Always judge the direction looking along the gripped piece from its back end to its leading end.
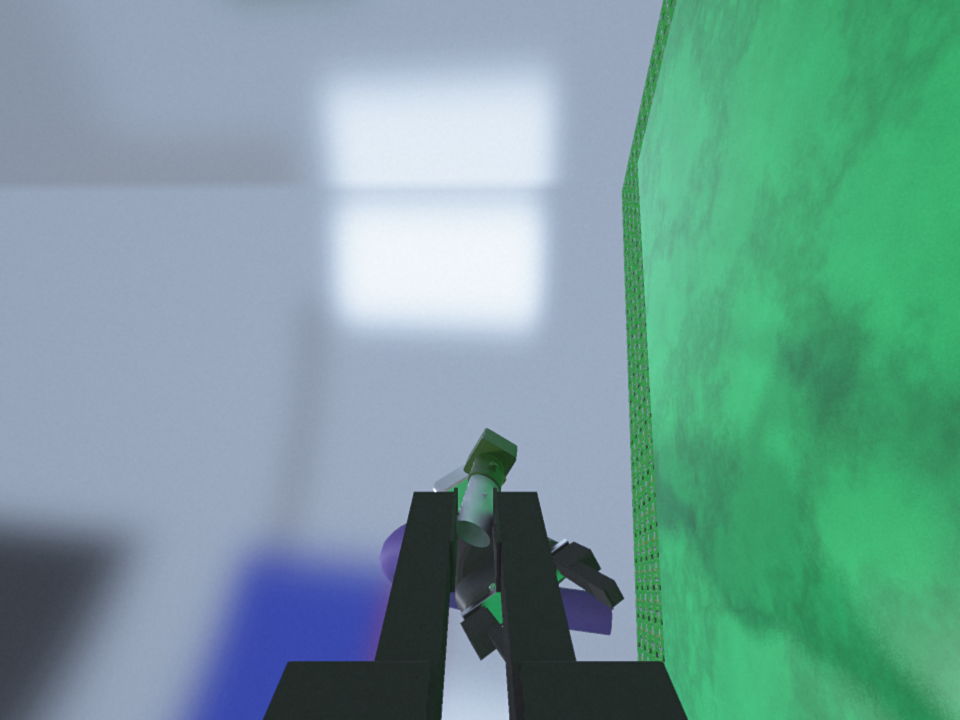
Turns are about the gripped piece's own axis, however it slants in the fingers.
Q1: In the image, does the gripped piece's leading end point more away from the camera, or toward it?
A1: Away
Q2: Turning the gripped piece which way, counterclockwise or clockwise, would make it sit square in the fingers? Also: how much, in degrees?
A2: Counterclockwise, 30 degrees
